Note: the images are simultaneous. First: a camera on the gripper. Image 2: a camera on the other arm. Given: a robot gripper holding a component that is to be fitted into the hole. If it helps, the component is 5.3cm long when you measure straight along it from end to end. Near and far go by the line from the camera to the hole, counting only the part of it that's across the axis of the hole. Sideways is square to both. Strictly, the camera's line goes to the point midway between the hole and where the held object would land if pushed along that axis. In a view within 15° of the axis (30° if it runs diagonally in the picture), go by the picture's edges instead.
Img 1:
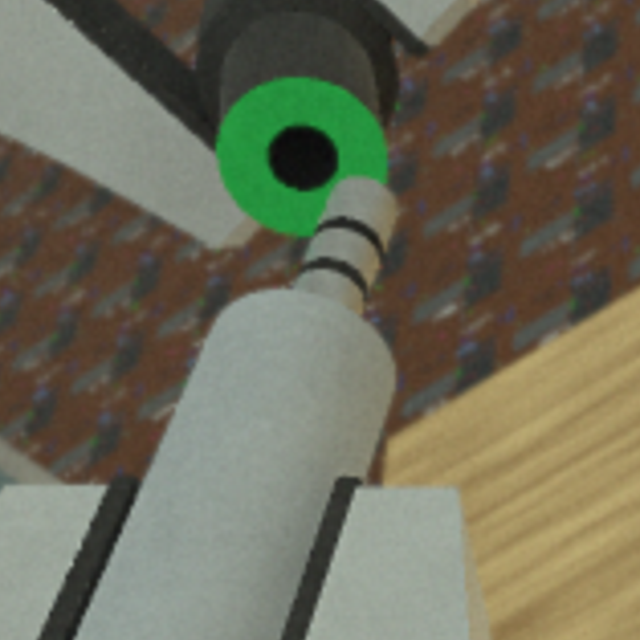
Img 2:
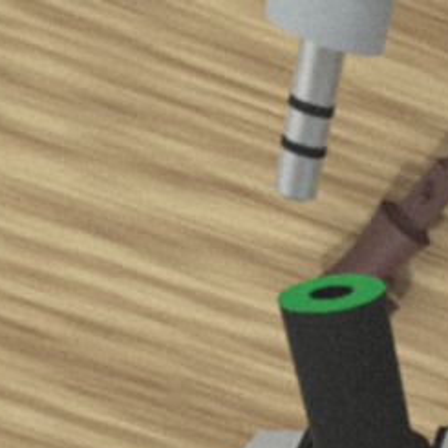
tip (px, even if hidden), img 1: (366, 199)
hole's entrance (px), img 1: (303, 157)
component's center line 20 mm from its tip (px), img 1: (271, 444)
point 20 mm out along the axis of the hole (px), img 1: (309, 282)
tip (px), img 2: (294, 196)
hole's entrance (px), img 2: (331, 292)
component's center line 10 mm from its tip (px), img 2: (316, 81)
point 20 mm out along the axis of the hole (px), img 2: (277, 48)
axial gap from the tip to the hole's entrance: 8 mm
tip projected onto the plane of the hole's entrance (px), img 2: (314, 284)
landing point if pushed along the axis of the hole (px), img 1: (360, 154)

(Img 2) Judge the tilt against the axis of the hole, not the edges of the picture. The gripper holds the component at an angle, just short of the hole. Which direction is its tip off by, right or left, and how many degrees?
Left, 21 degrees

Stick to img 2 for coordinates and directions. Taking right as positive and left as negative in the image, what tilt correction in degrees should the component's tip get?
21°

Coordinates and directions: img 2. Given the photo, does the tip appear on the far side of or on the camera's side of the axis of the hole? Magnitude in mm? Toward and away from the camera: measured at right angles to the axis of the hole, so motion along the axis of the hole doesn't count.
3 mm to the far side

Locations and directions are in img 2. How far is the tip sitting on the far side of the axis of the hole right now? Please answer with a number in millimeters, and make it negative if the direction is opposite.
3
